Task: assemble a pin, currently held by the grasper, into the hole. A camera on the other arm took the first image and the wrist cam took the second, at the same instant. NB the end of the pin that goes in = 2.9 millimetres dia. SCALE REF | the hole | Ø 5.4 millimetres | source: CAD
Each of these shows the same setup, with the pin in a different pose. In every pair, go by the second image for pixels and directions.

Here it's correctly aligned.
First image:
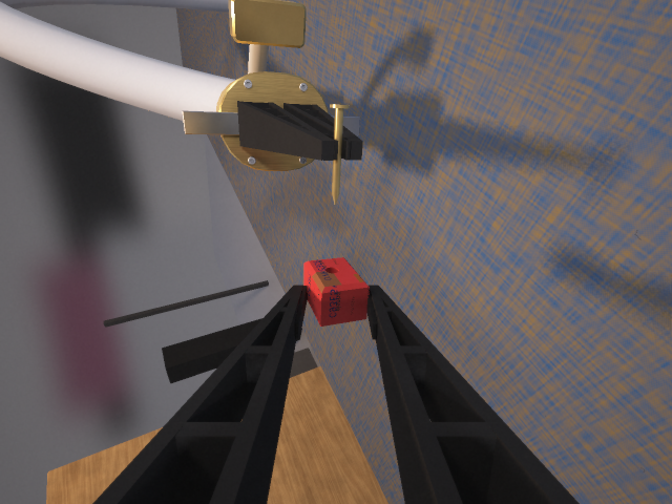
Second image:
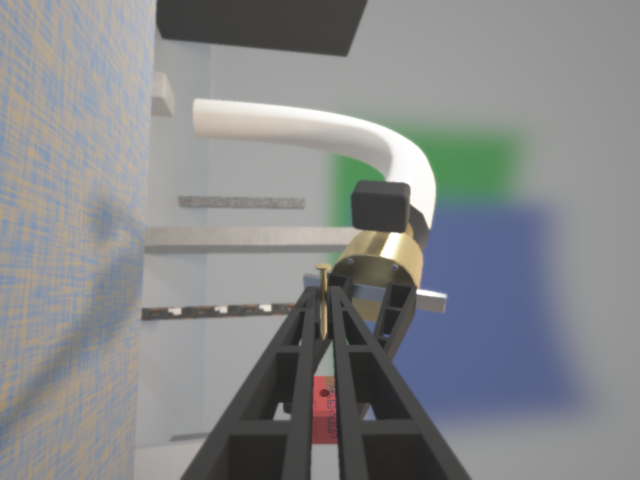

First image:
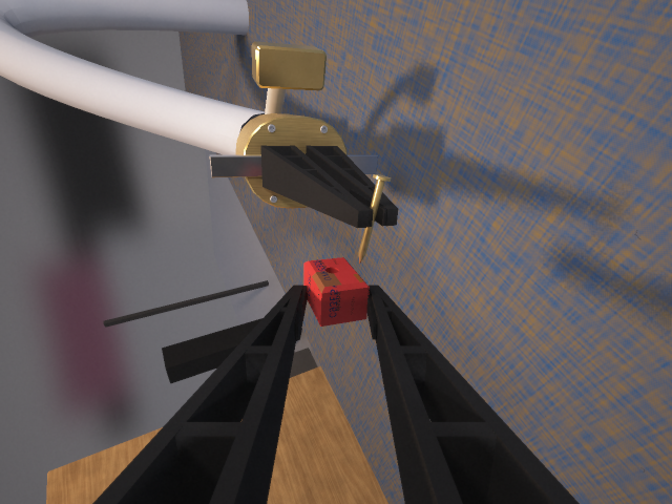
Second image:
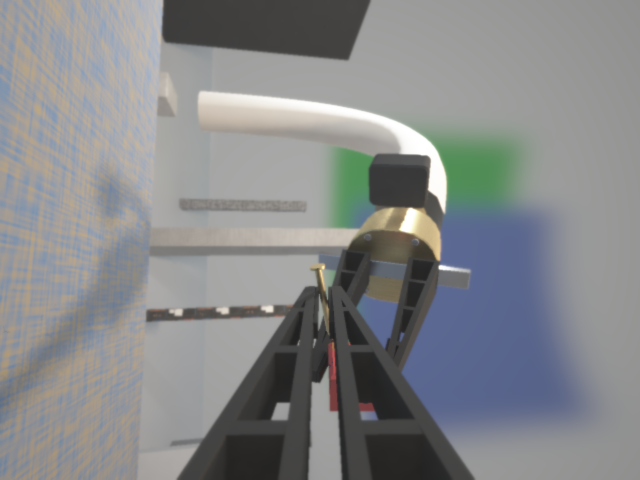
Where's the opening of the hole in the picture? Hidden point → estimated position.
(353, 357)
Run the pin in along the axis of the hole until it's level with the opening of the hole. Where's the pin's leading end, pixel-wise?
(331, 349)

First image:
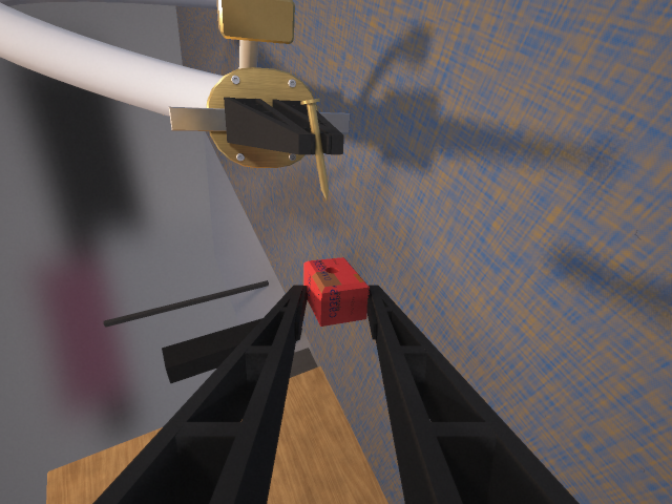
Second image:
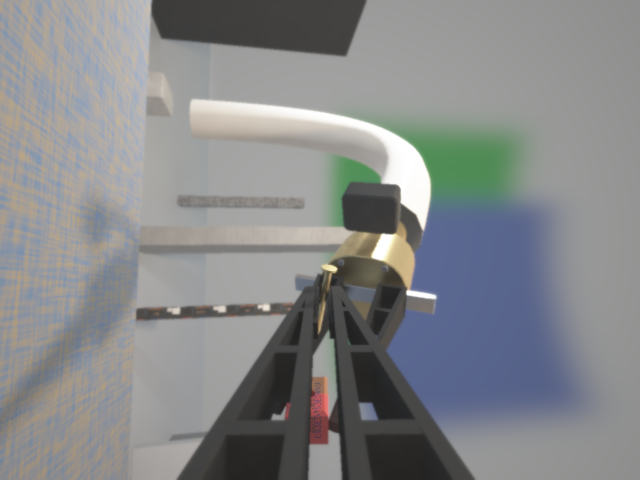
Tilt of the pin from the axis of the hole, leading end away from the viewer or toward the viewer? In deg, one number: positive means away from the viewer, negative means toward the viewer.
4
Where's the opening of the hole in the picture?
(309, 393)
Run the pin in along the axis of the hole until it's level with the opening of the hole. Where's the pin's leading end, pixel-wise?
(316, 394)

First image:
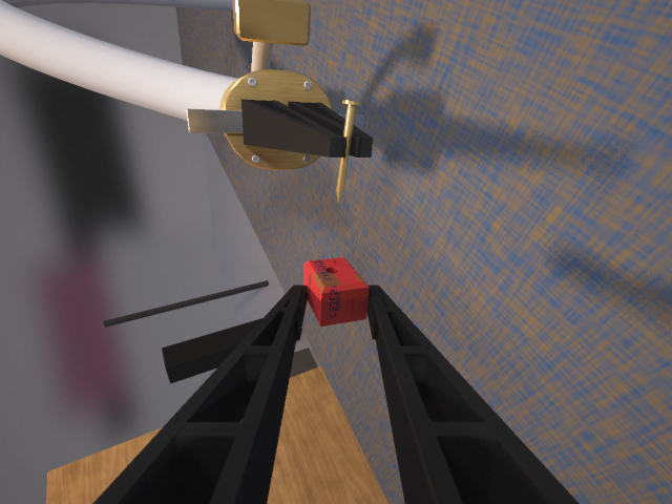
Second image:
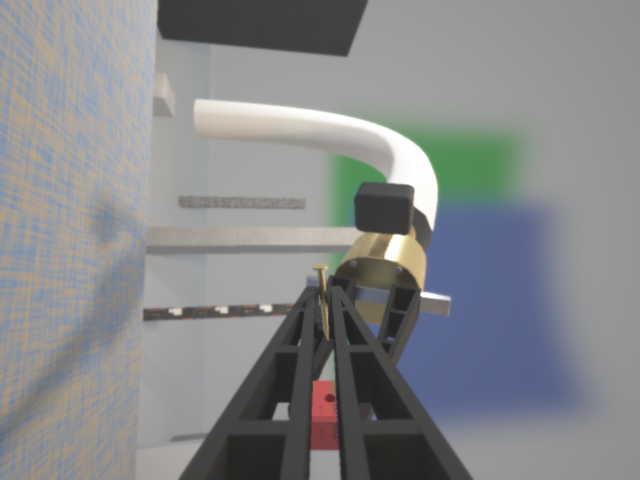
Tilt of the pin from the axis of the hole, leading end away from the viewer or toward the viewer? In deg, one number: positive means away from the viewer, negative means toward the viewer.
0
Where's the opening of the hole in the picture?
(329, 398)
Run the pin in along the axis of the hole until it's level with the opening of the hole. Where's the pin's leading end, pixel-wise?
(328, 395)

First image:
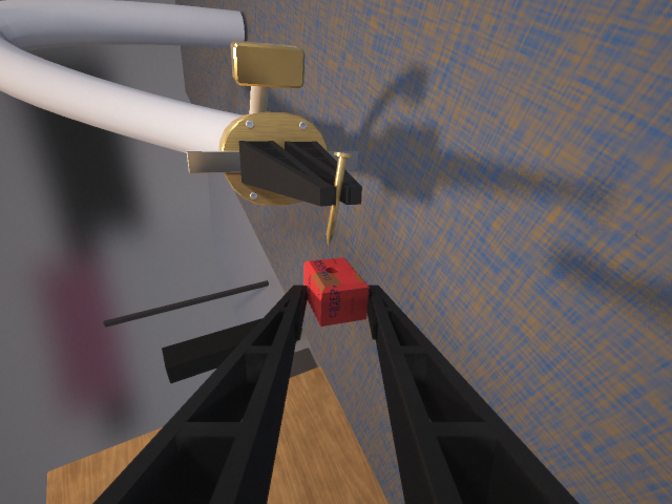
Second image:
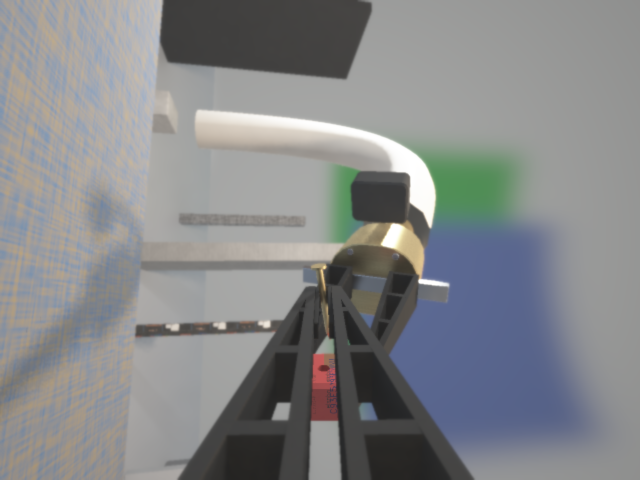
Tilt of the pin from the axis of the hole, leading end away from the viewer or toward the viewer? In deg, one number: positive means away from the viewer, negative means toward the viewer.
2
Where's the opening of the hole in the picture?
(323, 368)
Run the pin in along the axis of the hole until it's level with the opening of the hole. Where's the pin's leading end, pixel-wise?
(330, 364)
